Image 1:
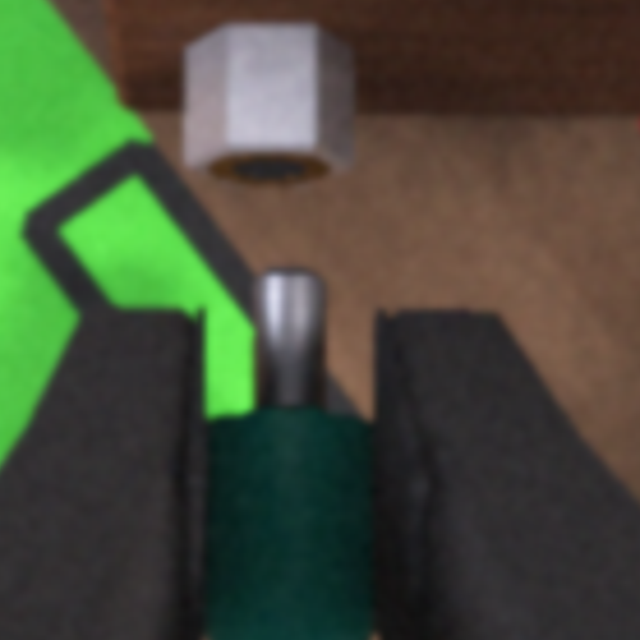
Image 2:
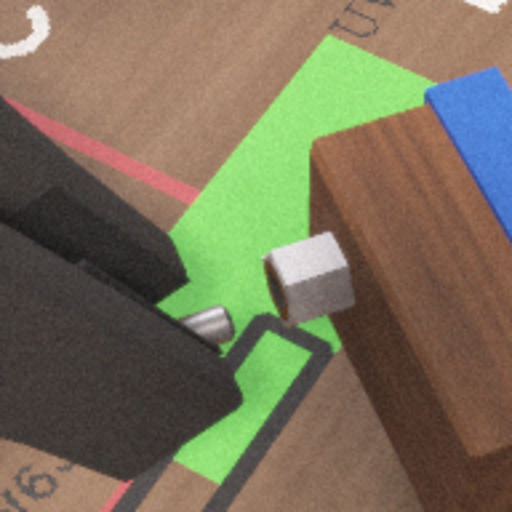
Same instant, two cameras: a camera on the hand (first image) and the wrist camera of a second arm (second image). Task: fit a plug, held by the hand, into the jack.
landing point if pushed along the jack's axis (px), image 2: x=280, y=303
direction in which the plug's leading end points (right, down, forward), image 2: [0.91, -0.32, 0.25]
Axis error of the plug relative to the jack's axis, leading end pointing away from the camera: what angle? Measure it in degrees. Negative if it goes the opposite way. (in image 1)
-2.0
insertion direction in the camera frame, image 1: [0.02, -0.95, 0.31]
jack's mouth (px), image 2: x=276, y=291
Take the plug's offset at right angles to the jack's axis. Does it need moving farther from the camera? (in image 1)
No.
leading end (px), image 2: x=230, y=320
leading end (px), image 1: x=289, y=271
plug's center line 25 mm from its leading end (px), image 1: x=289, y=619
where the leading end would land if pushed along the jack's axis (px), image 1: x=289, y=173
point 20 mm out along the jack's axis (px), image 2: x=141, y=336
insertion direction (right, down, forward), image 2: [0.91, -0.30, 0.28]
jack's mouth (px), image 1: x=269, y=169
